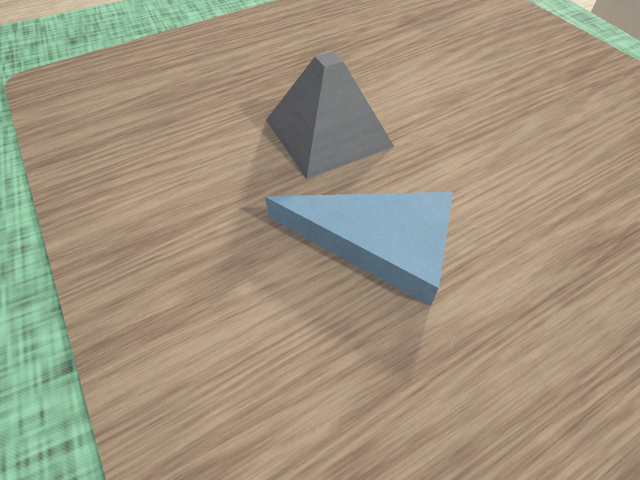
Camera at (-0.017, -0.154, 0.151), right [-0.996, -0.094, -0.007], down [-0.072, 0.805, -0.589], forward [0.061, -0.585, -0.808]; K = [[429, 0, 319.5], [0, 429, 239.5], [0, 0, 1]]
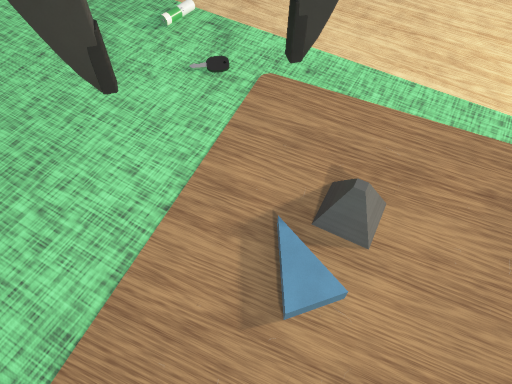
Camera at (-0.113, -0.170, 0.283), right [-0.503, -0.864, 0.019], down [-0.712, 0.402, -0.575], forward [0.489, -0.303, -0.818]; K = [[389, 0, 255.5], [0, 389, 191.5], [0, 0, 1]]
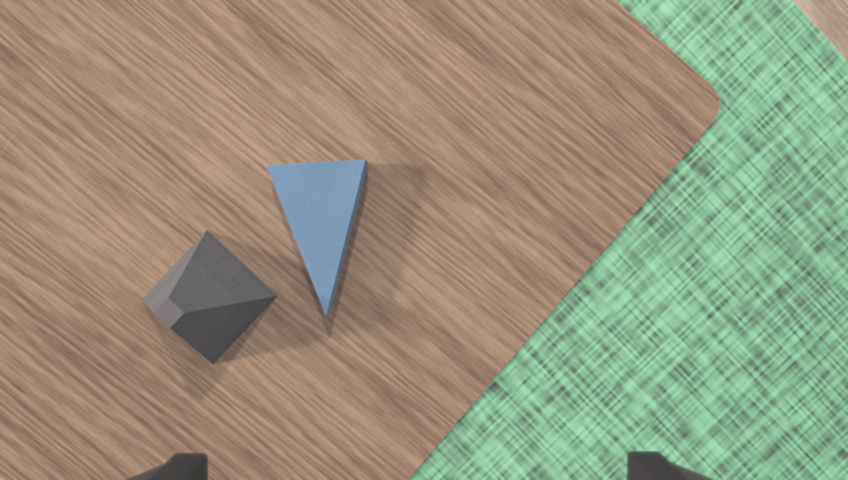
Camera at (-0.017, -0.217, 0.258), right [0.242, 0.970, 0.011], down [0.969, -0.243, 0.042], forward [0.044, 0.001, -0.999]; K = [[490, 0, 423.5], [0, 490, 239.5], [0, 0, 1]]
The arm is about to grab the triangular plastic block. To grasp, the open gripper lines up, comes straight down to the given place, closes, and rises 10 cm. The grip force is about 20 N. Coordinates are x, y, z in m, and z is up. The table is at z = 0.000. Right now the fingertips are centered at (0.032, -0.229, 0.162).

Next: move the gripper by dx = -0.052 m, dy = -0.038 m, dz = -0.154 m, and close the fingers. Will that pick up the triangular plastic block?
Yes

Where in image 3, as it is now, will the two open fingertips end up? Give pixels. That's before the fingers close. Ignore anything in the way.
(238, 238) and (402, 238)

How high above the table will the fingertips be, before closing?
0.008 m
